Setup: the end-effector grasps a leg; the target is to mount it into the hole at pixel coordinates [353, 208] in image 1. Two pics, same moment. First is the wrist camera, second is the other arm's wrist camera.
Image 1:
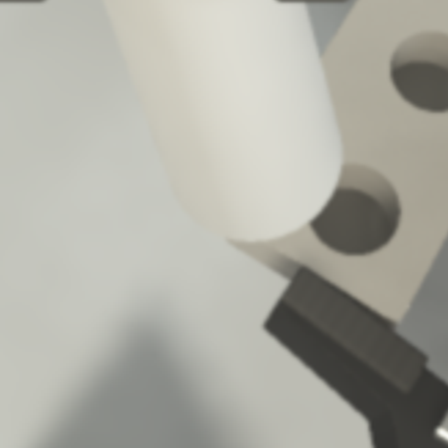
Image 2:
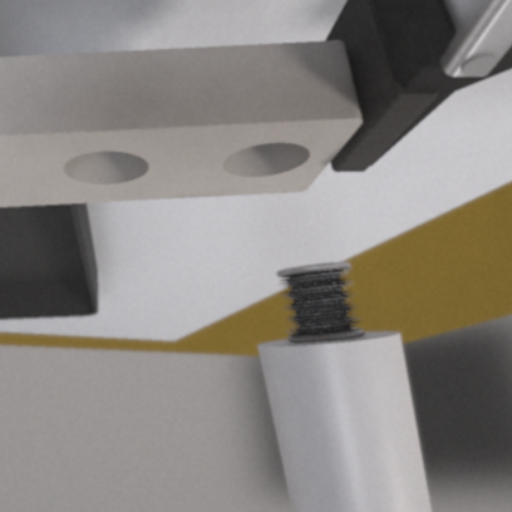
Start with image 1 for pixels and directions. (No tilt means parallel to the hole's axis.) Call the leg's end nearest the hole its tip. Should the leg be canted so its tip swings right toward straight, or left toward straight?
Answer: Left

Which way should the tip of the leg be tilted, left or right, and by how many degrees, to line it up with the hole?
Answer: Left, 7 degrees

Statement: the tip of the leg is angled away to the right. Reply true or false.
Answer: true

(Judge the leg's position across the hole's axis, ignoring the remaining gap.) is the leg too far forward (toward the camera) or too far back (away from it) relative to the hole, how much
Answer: too far forward, 4.9 mm

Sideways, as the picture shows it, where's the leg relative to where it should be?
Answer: Too far left
